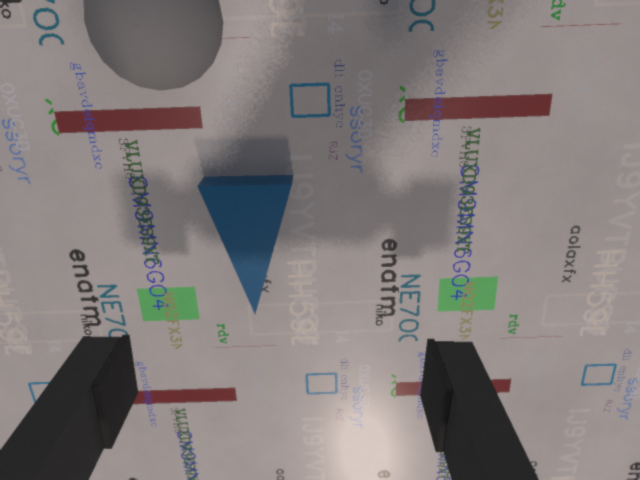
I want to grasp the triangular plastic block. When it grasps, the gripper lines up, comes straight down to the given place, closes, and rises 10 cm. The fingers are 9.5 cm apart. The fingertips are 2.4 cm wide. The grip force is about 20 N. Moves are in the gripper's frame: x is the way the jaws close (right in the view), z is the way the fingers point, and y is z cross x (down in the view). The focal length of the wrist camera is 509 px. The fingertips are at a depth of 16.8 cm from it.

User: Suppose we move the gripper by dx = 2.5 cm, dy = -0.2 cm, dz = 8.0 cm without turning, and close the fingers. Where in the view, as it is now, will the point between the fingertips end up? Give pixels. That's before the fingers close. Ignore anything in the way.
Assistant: (343, 256)

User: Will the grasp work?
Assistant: No

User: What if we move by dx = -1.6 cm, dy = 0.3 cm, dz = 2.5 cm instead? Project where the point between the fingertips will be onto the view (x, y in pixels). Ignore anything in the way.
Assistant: (242, 329)

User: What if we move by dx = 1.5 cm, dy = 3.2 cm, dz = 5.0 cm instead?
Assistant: (321, 354)

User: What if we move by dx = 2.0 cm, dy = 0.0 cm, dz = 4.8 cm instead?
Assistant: (335, 294)

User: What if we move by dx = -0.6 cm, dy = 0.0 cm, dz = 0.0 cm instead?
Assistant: (262, 365)

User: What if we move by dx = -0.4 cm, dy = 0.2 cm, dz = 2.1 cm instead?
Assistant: (273, 333)

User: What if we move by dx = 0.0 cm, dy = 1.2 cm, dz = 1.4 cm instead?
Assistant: (282, 368)

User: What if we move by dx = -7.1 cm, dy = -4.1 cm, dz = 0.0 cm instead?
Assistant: (38, 249)
